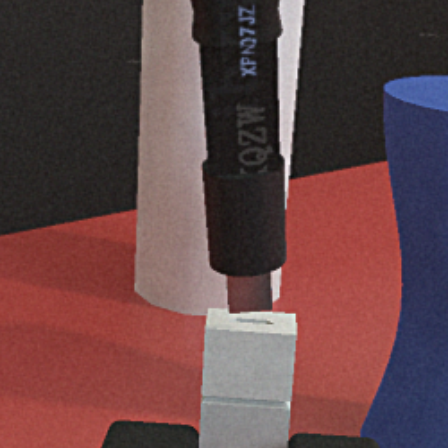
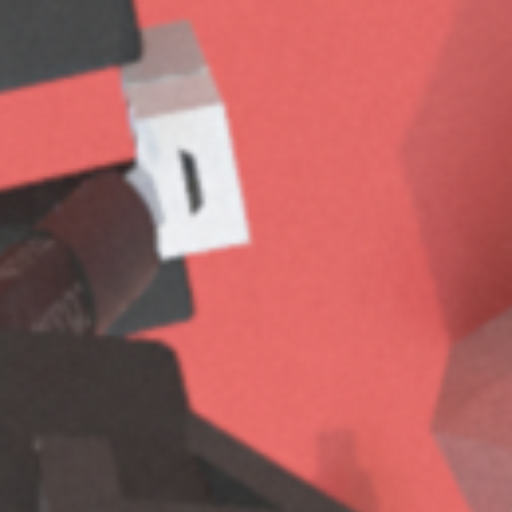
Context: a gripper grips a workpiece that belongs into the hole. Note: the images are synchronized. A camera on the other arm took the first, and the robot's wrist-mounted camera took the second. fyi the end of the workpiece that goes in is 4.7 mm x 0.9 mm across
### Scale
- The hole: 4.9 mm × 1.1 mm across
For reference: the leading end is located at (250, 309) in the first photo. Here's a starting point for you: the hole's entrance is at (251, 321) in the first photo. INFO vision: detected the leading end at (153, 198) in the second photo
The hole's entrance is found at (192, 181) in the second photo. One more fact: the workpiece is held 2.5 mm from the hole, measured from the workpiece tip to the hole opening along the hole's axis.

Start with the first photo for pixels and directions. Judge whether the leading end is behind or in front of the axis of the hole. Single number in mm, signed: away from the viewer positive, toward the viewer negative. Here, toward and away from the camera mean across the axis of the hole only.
-2.8
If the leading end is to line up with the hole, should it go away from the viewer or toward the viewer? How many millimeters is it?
Away, 2.8 mm
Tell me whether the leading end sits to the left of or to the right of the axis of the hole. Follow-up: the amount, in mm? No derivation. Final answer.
Left, 0.2 mm
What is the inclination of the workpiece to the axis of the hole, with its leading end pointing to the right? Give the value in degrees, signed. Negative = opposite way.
5
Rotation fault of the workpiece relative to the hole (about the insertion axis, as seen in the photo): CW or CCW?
CCW
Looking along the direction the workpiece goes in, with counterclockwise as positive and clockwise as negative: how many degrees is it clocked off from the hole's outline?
7°
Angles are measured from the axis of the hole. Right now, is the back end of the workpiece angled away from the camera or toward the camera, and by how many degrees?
Toward the camera, 22 degrees
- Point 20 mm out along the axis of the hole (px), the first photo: (263, 144)
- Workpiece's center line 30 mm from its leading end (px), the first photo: (238, 68)
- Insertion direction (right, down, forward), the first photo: [-0.06, 0.95, 0.31]
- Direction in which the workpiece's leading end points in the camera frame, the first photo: [0.04, 0.77, 0.64]
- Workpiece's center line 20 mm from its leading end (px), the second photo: (50, 296)
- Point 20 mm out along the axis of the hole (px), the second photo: (225, 287)
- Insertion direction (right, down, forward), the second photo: [0.03, -0.18, 0.98]
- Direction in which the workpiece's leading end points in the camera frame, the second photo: [0.41, -0.16, 0.90]
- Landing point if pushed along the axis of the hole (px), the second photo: (150, 186)
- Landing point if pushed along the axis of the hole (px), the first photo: (248, 330)
